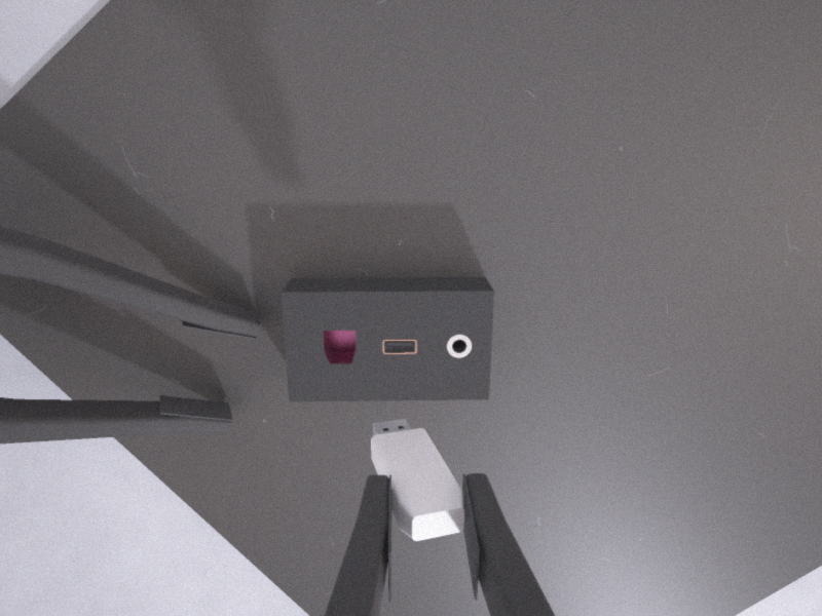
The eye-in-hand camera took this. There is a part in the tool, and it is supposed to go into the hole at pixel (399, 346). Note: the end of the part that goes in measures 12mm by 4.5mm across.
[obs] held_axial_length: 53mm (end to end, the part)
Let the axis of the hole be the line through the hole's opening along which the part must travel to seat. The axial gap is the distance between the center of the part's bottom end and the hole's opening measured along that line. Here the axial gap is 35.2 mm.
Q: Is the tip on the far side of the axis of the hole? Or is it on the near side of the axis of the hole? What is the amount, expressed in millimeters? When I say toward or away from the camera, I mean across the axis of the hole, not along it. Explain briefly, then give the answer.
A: Tip at (389, 426), hole at (399, 346)
Gap along the axis ≈ 35.2 mm
Pushed straight in, it lands at (390, 383)
Its miss has a component of 36.6 px to the far side
Scale that way ≈ 2.27 px/mm
Offset = 36.6 / 2.27 = 16.1 mm
Final answer: 16.1 mm to the far side
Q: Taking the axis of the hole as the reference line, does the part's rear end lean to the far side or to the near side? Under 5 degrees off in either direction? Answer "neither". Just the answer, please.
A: neither
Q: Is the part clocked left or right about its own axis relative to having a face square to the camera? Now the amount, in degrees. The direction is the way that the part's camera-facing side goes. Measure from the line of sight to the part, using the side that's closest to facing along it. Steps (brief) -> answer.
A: Across its tip, its midline runs from (372, 428) to (405, 423)
Square to the camera, that would run from (374, 434) to (404, 418)
So it's rolled about 23° right
Final answer: 23 degrees right
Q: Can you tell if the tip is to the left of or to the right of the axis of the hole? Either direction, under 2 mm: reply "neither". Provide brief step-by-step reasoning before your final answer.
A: Tip at (389, 426), hole at (399, 346)
Gap along the axis ≈ 35.2 mm
Pushed straight in, it lands at (390, 383)
Its miss has a component of 9.7 px left
Scale that way ≈ 2.46 px/mm
Offset = 9.7 / 2.46 = 3.9 mm
Final answer: left
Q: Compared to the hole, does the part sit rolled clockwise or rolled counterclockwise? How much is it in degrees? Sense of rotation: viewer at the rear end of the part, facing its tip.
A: 0 degrees
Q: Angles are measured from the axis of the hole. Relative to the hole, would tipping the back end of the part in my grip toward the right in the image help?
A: No
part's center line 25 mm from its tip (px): (409, 465)
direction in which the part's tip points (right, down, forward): [-0.28, -0.30, 0.91]
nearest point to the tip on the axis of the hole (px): (400, 384)
